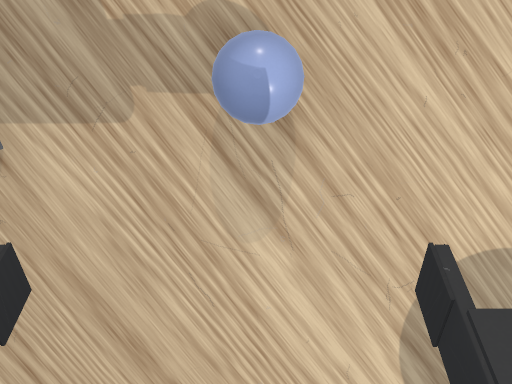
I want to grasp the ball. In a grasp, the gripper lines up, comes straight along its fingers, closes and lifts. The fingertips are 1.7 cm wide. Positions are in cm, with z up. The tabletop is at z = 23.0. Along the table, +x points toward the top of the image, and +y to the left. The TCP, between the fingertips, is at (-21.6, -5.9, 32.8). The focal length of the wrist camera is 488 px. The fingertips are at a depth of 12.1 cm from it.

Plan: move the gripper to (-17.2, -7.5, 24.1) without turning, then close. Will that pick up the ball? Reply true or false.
true

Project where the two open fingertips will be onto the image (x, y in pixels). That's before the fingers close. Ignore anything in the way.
(156, 101) and (396, 100)

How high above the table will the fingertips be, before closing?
1.1 cm

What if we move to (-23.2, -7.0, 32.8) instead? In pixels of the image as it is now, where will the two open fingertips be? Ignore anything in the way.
(71, 329) and (463, 330)
